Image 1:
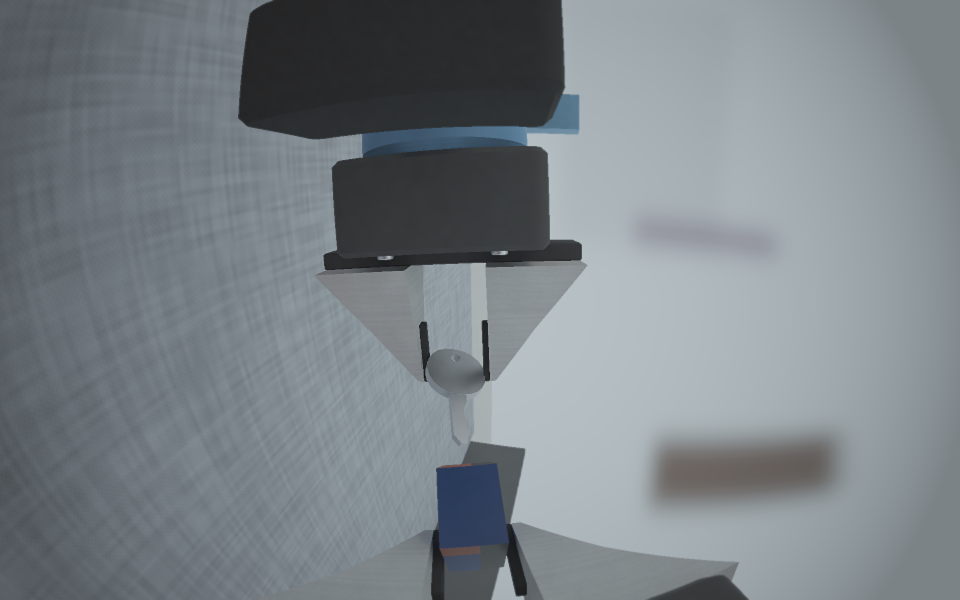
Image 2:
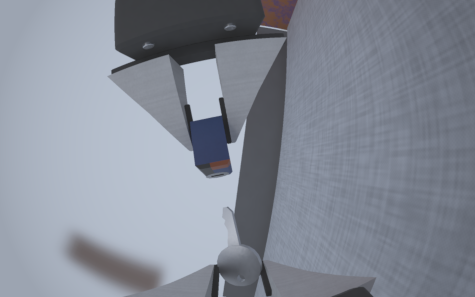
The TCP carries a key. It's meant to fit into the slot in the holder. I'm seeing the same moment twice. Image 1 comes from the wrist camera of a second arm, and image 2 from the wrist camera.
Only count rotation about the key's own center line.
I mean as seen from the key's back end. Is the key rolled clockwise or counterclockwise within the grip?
Counterclockwise

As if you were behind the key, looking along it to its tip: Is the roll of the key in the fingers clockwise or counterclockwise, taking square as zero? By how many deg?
Counterclockwise, 22.2°

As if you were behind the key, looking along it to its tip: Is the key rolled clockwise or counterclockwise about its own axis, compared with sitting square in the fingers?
Counterclockwise
